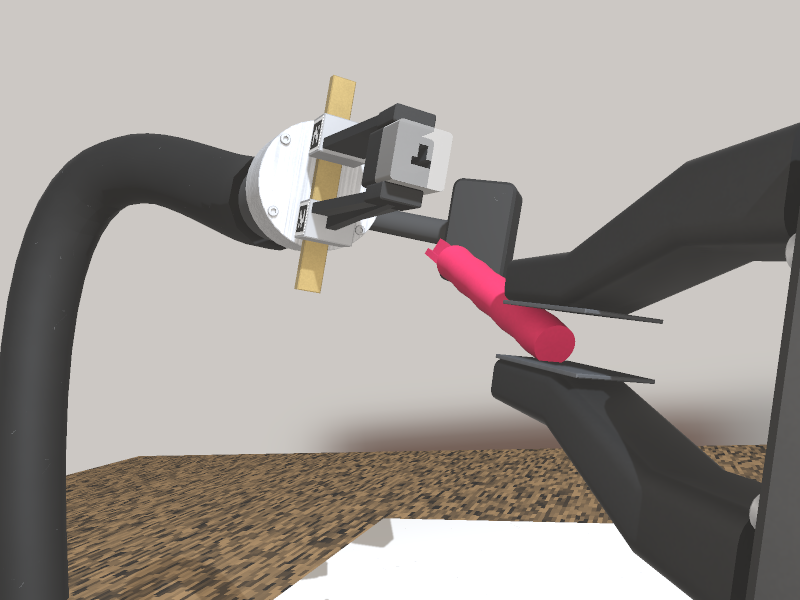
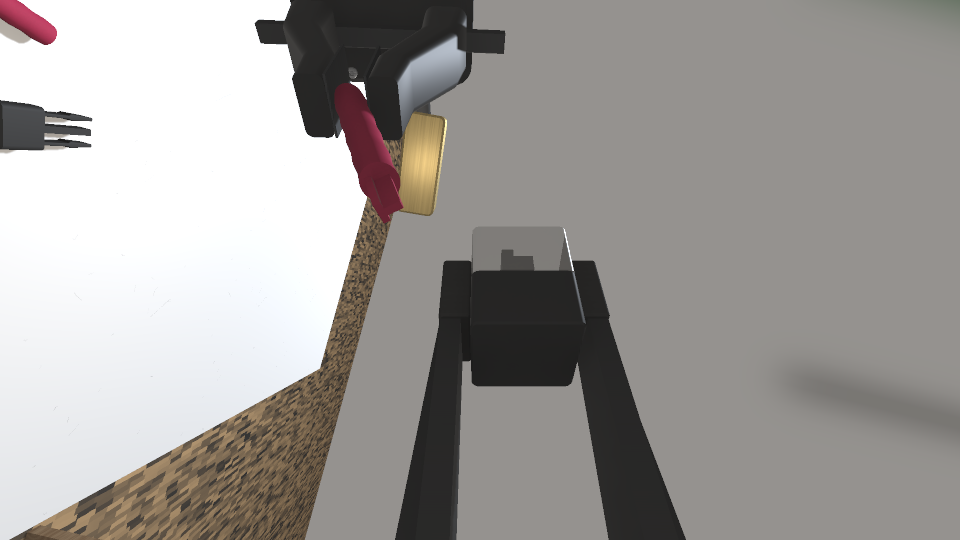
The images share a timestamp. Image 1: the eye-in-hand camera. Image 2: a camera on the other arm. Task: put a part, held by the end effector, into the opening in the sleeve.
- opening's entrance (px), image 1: (422, 155)
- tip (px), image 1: (437, 248)
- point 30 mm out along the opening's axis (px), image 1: (467, 140)
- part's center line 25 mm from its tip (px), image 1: (474, 279)
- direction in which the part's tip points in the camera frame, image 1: [-0.37, -0.41, 0.83]
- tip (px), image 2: (390, 209)
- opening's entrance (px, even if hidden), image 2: (516, 261)
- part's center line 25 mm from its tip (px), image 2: (371, 158)
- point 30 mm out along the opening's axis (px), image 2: (510, 190)
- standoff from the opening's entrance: 15 mm
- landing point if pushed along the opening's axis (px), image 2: (380, 248)
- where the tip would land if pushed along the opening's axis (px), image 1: (416, 249)
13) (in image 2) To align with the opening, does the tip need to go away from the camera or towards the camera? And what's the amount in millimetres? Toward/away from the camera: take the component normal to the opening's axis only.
0 mm
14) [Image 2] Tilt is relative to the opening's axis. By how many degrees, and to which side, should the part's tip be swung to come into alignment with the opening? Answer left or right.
21 degrees, left
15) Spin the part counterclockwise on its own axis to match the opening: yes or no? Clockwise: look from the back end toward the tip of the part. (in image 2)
yes
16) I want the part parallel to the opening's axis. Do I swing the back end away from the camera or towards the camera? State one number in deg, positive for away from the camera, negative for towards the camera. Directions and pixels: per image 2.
1
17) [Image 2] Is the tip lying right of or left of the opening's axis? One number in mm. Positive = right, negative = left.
-31
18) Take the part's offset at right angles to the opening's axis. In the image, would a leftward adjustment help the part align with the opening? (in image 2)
No
